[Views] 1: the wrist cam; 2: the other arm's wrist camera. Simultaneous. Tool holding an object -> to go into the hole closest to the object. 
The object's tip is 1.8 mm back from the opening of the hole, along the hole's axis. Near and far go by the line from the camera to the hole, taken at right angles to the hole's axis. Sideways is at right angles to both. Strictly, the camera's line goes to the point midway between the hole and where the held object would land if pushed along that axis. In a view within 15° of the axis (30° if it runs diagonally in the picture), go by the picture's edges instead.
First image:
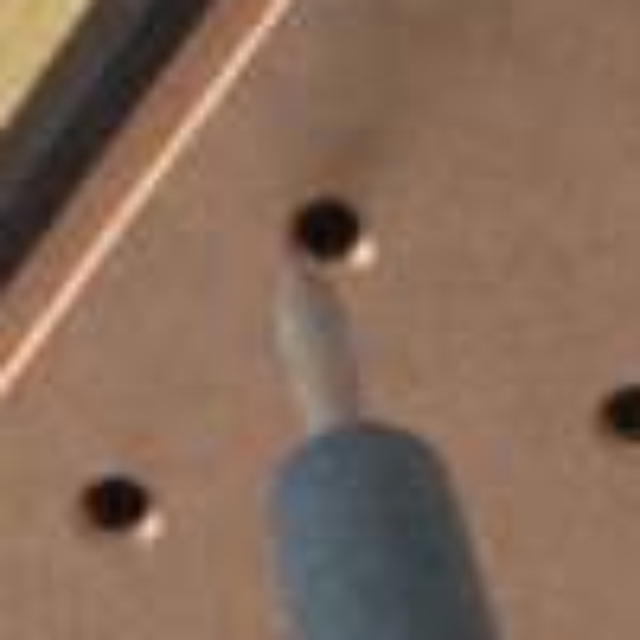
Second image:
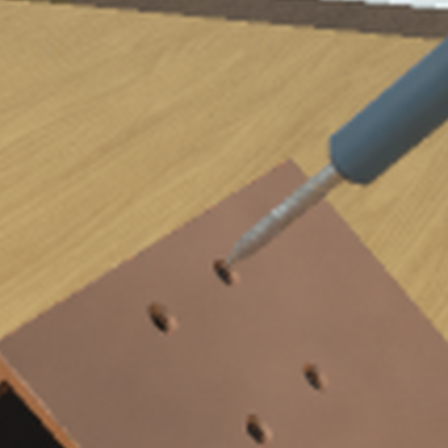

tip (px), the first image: (297, 262)
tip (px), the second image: (224, 265)
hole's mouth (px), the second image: (226, 273)

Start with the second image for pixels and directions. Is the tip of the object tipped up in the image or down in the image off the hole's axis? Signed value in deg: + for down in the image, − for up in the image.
-3

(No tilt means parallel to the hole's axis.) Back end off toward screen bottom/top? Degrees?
Toward screen bottom, 3°

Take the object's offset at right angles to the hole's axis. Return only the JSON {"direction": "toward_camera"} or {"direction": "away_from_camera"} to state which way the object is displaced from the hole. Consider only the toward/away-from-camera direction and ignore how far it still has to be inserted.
{"direction": "toward_camera"}

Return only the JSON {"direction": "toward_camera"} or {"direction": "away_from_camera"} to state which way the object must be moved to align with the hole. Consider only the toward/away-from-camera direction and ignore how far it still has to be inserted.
{"direction": "away_from_camera"}
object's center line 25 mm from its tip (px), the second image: (314, 190)

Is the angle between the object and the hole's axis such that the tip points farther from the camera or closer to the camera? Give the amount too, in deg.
5 degrees closer
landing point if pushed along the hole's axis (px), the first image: (297, 250)
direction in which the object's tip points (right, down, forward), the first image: [-0.17, -0.58, 0.80]
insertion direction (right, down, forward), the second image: [-0.65, 0.53, 0.55]
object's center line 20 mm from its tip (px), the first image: (332, 396)
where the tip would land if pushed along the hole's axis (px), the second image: (218, 270)
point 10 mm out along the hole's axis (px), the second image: (258, 243)
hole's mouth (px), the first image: (328, 239)

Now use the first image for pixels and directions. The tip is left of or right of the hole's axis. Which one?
left

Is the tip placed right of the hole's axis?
no
